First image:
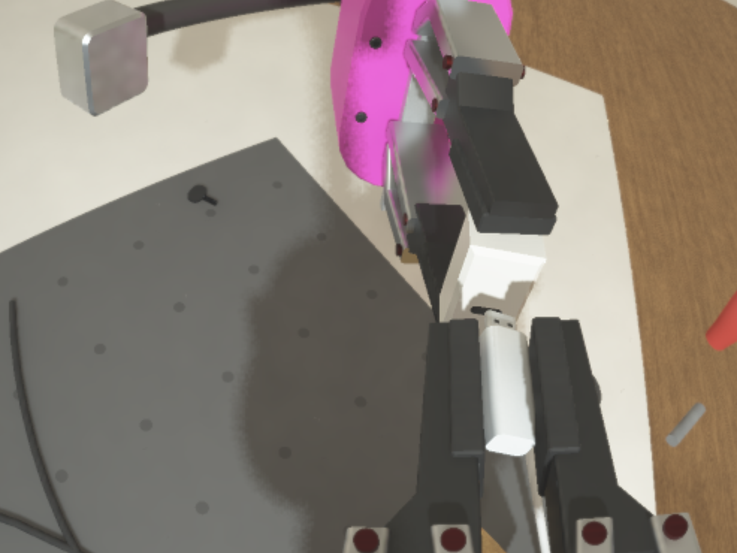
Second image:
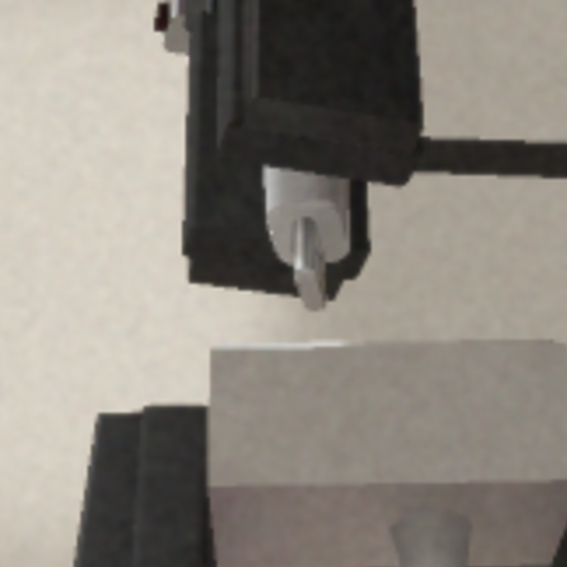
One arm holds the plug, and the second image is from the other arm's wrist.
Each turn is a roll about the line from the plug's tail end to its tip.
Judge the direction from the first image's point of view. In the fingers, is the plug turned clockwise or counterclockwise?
clockwise
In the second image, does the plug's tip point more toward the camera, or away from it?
toward
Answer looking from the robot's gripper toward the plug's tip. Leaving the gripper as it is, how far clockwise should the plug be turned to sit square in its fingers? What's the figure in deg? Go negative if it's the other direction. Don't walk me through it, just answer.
-25
